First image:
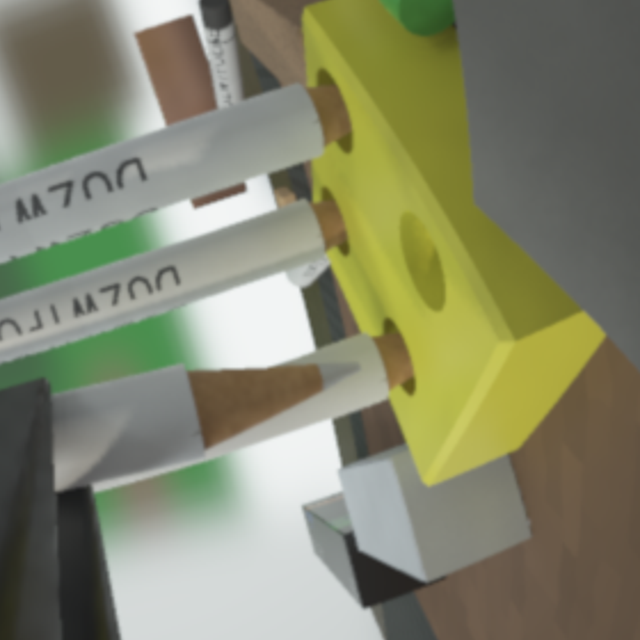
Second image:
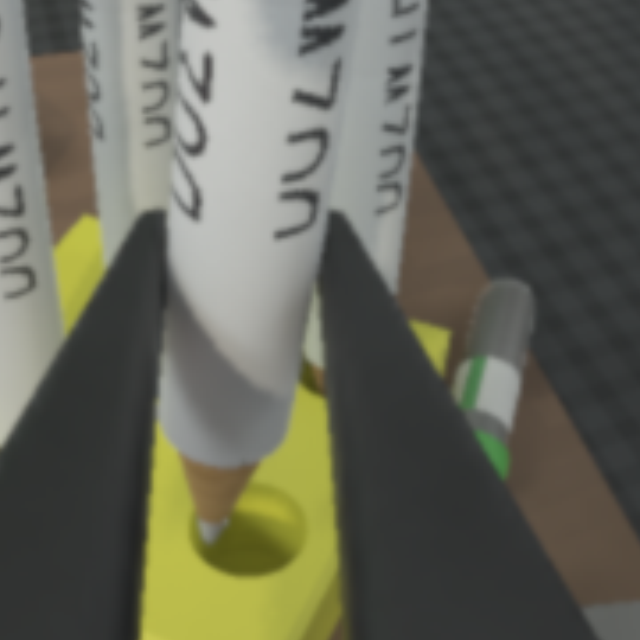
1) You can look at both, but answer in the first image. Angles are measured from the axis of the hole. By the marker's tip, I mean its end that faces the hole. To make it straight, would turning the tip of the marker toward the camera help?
Yes

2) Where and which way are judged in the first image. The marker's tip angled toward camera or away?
away

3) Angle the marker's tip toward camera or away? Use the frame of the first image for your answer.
toward

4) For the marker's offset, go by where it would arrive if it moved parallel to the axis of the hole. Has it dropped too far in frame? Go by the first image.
Yes

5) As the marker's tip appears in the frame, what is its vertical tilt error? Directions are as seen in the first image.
Tip tilted down

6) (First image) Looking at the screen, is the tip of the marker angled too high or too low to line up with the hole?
Too low

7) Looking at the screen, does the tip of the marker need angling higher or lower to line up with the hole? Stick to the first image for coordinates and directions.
Higher

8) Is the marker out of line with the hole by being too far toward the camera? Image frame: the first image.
Yes
